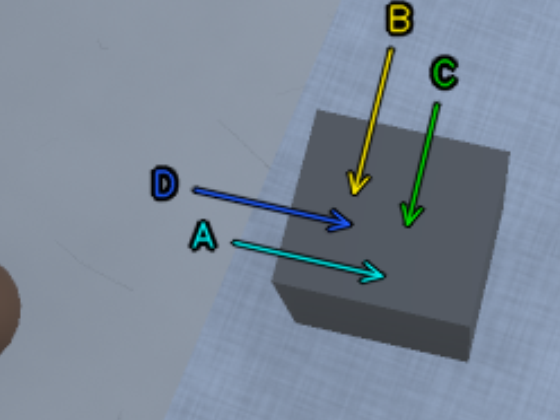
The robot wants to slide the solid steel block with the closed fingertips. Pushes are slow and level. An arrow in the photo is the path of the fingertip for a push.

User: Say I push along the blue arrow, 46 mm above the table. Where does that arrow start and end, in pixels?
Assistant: From (195, 190) to (348, 224)

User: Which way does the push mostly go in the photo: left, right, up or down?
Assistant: right

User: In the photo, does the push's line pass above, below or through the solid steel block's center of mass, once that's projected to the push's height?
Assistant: Through it

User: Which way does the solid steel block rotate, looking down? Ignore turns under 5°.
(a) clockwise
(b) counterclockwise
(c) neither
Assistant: c
